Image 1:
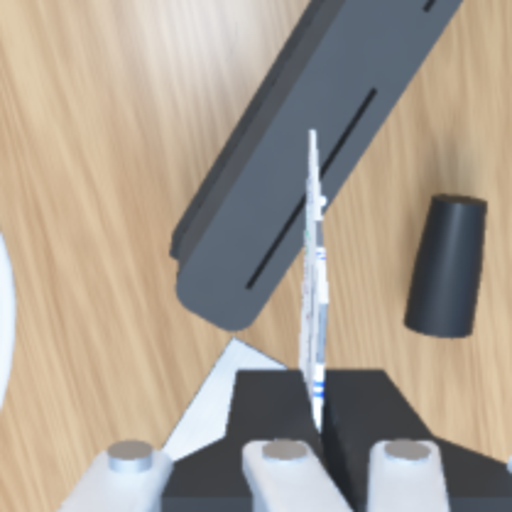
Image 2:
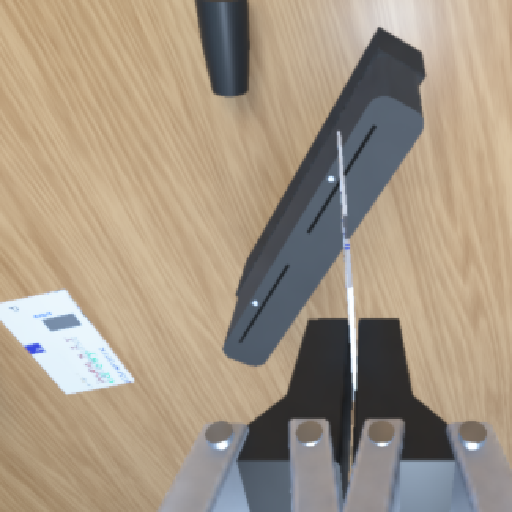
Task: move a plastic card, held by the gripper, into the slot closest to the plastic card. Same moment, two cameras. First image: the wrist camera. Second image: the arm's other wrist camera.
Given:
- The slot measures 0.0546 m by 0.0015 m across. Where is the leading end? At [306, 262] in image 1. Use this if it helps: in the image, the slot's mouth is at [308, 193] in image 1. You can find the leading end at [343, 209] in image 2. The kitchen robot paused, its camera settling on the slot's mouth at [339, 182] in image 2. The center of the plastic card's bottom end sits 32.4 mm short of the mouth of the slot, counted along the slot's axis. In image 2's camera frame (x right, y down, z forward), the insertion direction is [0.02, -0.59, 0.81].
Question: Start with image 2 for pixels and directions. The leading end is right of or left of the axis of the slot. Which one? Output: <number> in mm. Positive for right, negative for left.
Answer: 2.3
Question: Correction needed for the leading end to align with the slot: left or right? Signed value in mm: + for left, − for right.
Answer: 2.3
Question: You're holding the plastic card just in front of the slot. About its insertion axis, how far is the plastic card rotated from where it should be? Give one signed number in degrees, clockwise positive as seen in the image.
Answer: -31.0°
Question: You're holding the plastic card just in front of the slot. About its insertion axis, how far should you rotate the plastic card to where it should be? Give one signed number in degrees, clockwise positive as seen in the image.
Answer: +31.0°
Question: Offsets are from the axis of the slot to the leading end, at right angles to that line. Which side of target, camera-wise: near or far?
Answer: Near.
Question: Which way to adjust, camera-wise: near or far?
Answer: Far.
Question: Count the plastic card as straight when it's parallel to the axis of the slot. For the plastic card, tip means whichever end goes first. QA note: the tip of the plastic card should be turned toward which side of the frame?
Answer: Right
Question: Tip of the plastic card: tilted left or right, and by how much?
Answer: Left by 4.3°
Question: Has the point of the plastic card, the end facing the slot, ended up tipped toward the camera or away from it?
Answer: Away from it
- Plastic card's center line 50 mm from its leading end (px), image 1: [308, 372]
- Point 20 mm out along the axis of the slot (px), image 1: [318, 209]
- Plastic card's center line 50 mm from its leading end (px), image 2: [349, 296]
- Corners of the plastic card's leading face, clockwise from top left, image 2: [337, 135], [340, 135], [347, 274], [345, 274]
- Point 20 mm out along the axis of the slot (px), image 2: [336, 210]
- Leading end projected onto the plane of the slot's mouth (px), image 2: [347, 163]
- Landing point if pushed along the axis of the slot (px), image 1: [292, 228]
